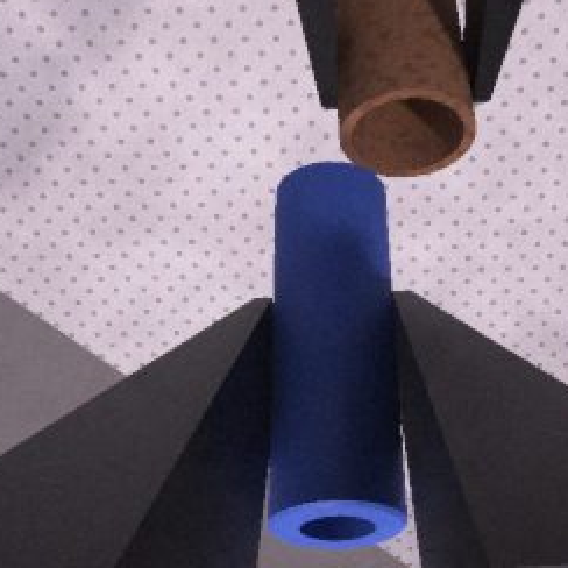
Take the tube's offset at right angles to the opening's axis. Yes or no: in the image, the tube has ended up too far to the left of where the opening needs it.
Yes
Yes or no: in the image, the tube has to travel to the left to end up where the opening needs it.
No
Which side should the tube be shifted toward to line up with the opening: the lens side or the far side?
the lens side
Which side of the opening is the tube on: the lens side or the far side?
the far side
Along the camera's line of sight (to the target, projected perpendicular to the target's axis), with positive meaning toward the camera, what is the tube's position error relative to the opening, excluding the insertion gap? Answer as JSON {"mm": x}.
{"mm": -6}
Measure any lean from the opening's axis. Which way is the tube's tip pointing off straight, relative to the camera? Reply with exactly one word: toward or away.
away
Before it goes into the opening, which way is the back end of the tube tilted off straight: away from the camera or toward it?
The back end is tilted 2° toward the camera.
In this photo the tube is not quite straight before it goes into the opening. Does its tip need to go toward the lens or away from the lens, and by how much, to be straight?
Toward the lens, 2°
